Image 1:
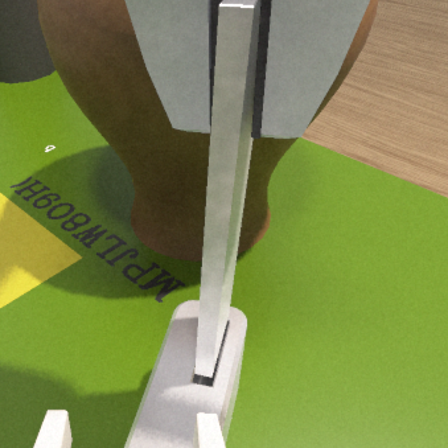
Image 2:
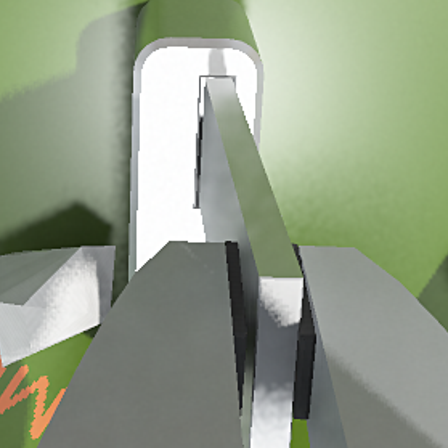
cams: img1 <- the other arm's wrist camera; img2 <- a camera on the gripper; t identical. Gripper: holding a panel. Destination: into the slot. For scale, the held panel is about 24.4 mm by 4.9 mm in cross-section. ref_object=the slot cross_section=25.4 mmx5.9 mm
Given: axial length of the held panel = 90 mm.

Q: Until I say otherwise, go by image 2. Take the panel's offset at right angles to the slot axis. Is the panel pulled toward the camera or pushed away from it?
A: pulled
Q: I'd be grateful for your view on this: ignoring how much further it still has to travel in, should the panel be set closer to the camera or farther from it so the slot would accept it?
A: farther
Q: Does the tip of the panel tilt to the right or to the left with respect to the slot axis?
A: Left
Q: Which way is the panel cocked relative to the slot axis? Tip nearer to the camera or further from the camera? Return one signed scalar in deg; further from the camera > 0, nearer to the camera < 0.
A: 1
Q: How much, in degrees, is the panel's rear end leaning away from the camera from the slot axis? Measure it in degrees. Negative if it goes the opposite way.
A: -1
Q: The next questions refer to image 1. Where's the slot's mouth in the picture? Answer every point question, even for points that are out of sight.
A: [211, 349]
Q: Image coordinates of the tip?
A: [212, 343]
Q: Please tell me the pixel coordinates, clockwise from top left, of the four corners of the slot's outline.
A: [211, 316], [229, 319], [212, 386], [191, 381]
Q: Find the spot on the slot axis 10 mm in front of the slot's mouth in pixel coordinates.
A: [212, 328]
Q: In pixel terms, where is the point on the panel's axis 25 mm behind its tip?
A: [218, 283]
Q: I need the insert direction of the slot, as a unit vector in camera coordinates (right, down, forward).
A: [0.06, 0.64, 0.76]
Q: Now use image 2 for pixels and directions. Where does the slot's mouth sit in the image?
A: [214, 144]
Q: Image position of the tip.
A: [215, 141]
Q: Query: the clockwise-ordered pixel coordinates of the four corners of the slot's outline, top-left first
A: [201, 77], [234, 78], [226, 208], [195, 207]
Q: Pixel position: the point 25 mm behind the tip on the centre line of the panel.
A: [226, 186]
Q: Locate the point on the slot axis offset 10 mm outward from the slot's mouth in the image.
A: [217, 162]
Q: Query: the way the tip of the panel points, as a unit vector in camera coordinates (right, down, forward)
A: [-0.01, -0.34, 0.94]
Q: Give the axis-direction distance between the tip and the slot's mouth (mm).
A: 1.5
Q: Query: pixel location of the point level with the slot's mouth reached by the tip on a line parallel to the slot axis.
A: [214, 139]
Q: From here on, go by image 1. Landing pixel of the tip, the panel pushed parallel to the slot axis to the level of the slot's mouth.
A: [212, 346]
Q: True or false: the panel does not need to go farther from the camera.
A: True
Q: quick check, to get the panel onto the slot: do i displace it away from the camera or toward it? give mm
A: toward the camera, 1.0 mm
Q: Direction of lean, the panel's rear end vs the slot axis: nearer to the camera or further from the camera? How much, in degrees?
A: 1° further
